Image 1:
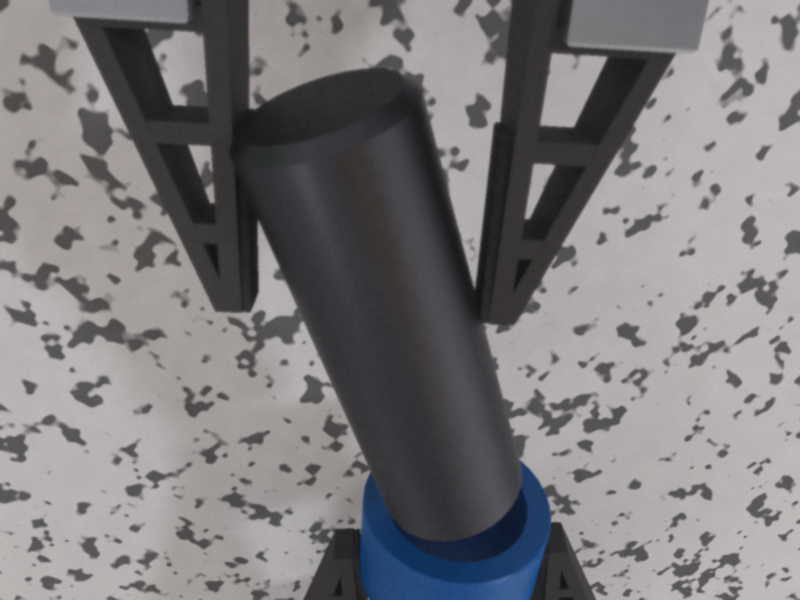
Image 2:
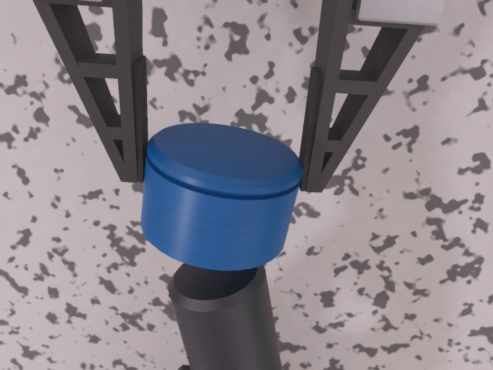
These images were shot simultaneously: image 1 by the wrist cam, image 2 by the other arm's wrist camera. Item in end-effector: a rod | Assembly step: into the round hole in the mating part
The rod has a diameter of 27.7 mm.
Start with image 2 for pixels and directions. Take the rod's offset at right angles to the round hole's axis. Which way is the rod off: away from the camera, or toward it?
toward
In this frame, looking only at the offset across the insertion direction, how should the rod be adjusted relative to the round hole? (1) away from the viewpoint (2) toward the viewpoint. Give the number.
1
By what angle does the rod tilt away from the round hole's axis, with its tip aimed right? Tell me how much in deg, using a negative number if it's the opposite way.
-19
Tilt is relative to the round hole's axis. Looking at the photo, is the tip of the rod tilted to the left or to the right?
To the left.
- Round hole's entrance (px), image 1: (456, 500)
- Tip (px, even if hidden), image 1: (454, 486)
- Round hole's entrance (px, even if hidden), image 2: (214, 227)
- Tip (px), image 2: (215, 271)
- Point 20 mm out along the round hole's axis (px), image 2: (204, 284)
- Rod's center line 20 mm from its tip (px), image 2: (227, 326)
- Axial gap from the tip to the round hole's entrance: 1.10 cm
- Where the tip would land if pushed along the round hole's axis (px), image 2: (221, 238)
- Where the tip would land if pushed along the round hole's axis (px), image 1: (448, 521)
